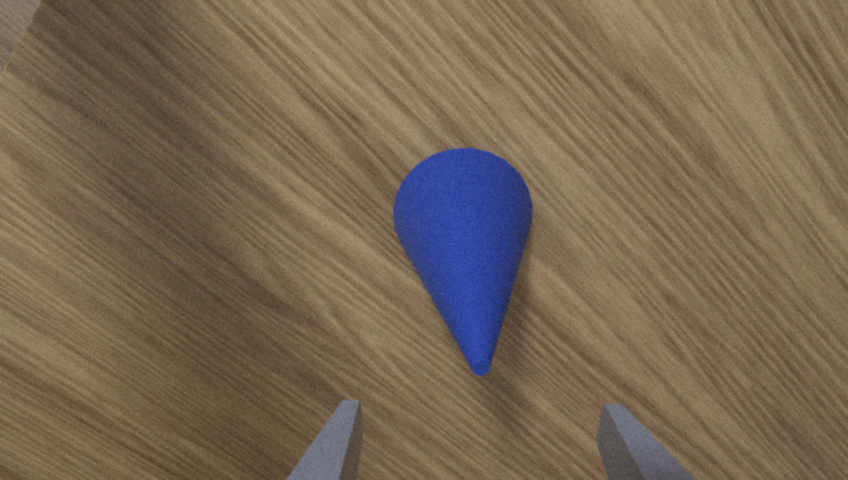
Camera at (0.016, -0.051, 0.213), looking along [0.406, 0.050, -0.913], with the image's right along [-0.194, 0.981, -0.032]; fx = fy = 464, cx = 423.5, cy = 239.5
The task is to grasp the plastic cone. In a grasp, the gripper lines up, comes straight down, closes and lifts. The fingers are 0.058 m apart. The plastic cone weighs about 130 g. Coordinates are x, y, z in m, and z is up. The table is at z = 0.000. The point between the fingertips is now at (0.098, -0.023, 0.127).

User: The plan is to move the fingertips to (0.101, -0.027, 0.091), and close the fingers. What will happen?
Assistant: It's held firmly, and lifts cleanly.

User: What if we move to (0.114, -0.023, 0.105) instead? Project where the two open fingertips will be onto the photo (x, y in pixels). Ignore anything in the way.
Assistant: (365, 401) and (558, 404)

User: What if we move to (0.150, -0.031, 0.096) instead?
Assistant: (331, 456) and (497, 459)

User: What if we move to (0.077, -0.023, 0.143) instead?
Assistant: (364, 399) and (662, 403)

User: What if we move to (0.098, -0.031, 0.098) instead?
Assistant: (351, 340) and (544, 343)

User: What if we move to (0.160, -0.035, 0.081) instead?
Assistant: (327, 438) and (477, 441)

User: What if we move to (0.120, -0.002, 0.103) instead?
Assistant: (429, 421) and (616, 424)

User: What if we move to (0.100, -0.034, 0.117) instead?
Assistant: (328, 386) and (548, 390)
